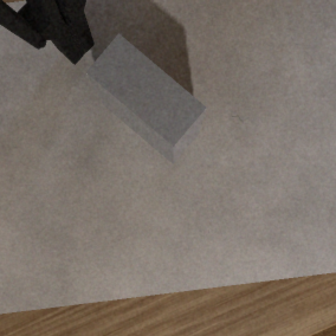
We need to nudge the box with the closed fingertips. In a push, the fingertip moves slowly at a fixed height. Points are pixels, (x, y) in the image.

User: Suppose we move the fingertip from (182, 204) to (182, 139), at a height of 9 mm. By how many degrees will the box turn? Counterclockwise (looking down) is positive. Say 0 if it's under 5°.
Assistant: 20
